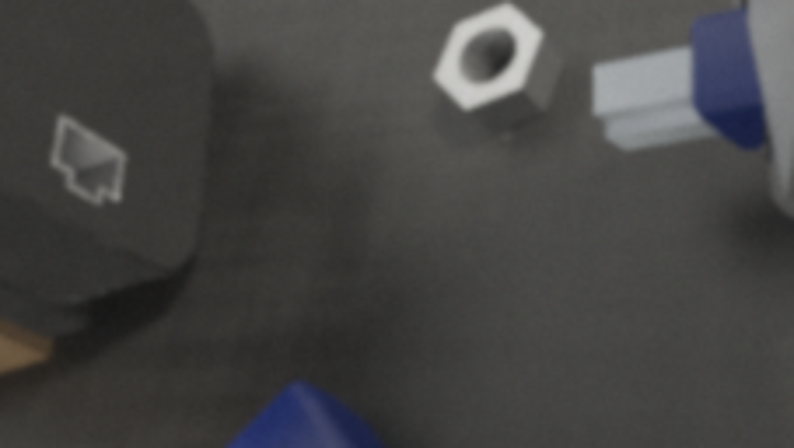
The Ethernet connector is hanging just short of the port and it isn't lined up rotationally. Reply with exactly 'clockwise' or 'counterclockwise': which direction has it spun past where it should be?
counterclockwise
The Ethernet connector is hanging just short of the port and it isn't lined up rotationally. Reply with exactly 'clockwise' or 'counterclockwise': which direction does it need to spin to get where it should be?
clockwise
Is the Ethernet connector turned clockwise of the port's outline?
No.
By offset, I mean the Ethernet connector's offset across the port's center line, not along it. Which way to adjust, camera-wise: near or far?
Far.
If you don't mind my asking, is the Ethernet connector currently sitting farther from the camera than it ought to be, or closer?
closer
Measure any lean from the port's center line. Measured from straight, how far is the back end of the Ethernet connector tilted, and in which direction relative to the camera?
10°, toward the camera
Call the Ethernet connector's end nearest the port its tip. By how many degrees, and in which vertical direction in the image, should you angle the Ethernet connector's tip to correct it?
6° down
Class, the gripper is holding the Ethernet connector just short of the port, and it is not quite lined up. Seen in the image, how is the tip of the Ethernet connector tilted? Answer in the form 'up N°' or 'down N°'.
up 6°
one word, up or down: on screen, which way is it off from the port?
down
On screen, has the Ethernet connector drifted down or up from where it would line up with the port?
Down
